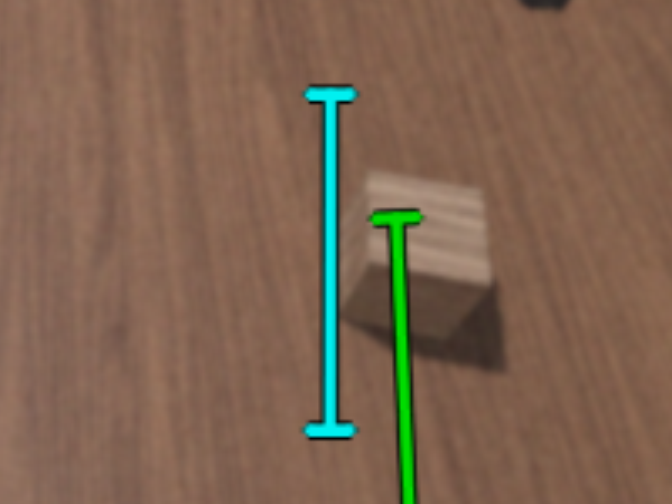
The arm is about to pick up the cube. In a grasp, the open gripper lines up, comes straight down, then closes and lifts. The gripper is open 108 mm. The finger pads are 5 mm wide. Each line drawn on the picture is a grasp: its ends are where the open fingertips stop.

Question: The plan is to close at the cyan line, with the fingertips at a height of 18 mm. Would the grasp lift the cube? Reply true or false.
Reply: false
